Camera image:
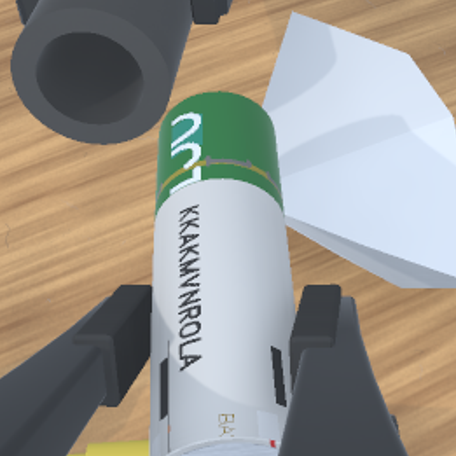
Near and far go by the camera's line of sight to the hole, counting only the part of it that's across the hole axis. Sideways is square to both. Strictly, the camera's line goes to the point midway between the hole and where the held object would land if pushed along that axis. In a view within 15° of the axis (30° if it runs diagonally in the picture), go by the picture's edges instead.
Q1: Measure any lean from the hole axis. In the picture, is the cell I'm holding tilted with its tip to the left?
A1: Yes
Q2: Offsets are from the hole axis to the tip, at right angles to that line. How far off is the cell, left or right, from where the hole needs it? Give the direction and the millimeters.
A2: 25.9 mm right
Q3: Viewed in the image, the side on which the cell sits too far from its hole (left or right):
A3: Right
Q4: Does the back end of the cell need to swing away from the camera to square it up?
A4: Yes
